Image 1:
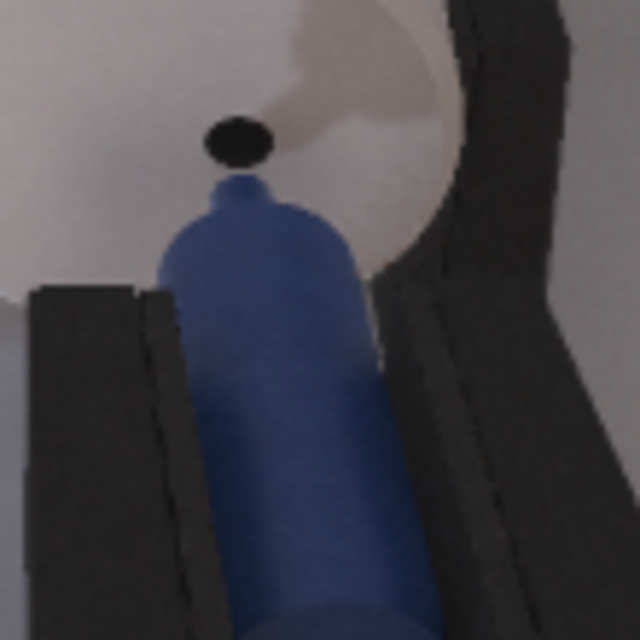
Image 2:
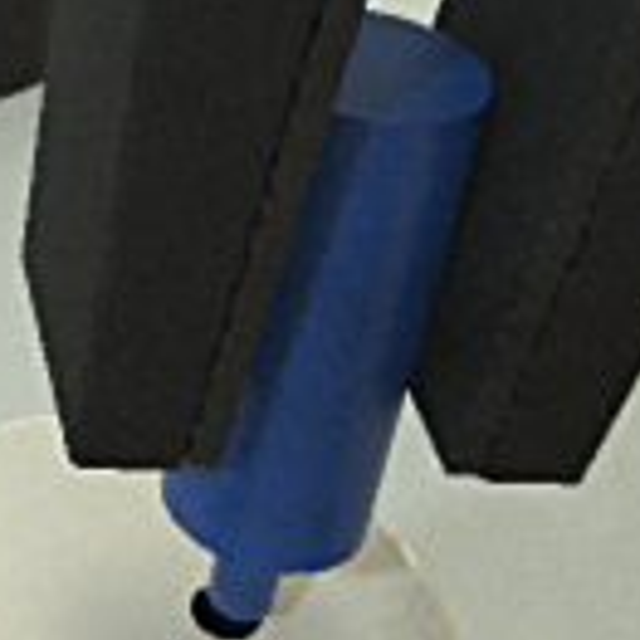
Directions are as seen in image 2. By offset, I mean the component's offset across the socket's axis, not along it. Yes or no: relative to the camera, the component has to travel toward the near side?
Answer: No
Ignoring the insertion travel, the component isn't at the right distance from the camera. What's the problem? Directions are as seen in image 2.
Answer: It's too close to the camera.
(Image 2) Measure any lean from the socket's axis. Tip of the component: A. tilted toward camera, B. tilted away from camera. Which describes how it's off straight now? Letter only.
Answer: A
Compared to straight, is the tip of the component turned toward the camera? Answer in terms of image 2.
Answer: Yes
